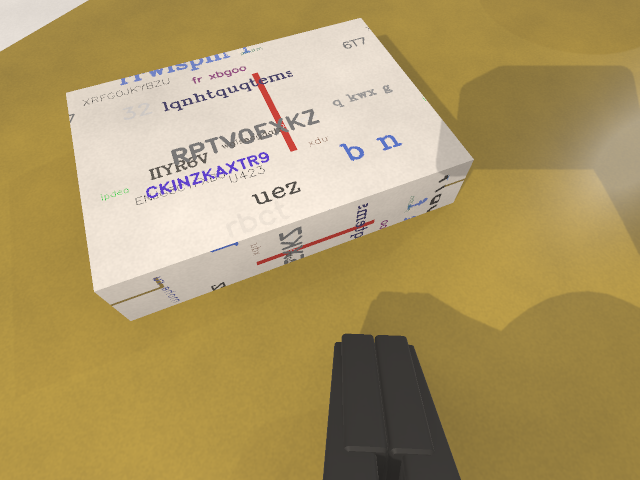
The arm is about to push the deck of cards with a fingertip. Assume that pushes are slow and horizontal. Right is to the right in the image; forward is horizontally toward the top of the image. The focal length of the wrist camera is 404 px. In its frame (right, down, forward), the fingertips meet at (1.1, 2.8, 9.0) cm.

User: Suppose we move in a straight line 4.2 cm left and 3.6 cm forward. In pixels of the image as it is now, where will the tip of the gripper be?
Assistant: (207, 229)

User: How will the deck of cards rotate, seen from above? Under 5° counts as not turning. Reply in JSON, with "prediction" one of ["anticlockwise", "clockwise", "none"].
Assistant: {"prediction": "clockwise"}
